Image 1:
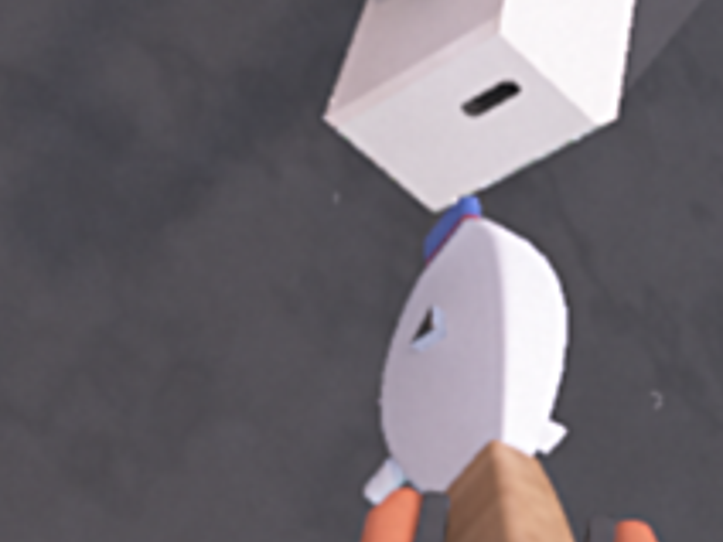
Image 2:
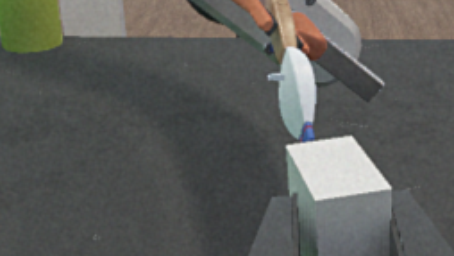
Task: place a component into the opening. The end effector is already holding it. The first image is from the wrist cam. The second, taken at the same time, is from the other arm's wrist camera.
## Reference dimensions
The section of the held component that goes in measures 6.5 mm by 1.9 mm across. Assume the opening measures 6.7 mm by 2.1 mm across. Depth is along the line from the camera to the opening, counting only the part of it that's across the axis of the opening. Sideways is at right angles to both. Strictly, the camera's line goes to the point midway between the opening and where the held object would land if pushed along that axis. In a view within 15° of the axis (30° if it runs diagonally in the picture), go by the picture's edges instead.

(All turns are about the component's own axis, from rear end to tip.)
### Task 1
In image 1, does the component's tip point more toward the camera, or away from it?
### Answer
away

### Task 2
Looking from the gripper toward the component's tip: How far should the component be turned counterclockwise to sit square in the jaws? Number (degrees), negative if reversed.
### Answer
29
